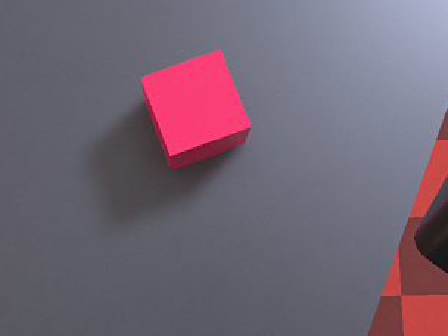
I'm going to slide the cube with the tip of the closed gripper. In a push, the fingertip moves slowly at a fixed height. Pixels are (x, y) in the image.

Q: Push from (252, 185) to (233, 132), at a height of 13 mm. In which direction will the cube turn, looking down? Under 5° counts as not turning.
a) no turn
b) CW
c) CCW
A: c

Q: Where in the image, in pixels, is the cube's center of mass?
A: (194, 111)

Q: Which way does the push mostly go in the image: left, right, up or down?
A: up
